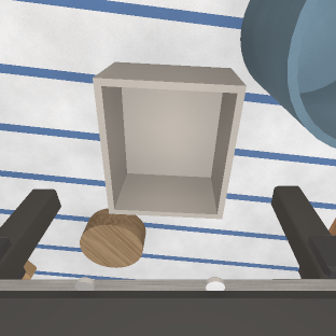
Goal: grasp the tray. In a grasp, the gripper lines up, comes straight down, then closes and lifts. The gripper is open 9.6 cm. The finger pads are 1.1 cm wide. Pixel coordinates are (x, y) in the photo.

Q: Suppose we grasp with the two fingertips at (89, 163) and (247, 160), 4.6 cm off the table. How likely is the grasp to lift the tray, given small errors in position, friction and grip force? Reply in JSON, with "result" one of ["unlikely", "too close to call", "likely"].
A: {"result": "too close to call"}
